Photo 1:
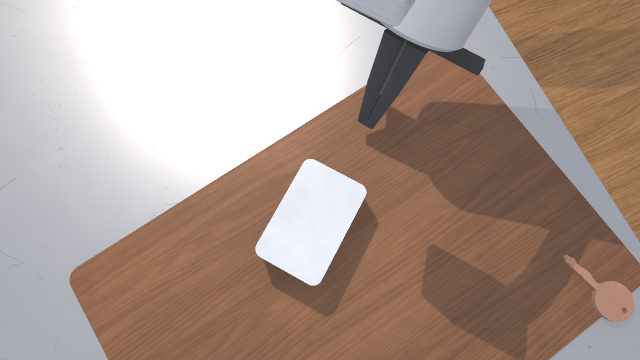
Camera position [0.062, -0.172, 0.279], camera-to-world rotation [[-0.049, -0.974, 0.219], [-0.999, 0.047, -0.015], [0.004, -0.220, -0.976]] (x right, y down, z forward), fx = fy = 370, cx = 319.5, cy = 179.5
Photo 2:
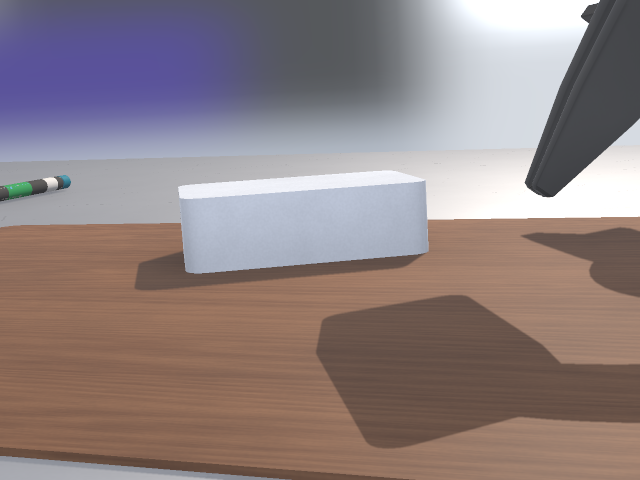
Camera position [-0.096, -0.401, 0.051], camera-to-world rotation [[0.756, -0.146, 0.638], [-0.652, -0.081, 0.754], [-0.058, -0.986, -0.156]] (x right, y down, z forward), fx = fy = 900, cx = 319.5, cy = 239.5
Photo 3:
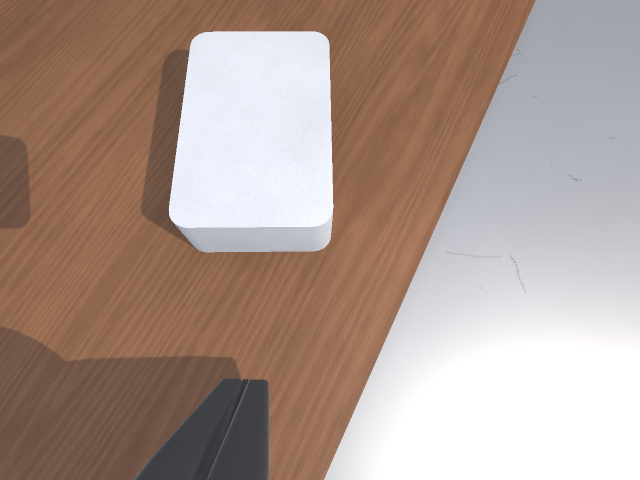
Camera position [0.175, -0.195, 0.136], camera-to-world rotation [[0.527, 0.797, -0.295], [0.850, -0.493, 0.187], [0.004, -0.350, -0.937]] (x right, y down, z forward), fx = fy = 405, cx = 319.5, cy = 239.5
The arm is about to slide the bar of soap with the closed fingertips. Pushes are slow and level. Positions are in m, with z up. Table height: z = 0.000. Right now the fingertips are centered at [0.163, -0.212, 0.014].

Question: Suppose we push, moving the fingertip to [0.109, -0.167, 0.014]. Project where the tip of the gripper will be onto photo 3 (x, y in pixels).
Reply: [287, 171]

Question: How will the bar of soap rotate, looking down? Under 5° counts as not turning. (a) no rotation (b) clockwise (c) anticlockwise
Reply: c

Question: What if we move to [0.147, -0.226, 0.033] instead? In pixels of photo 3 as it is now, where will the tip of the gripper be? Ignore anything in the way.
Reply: [151, 357]

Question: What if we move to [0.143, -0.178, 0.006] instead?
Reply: [312, 273]
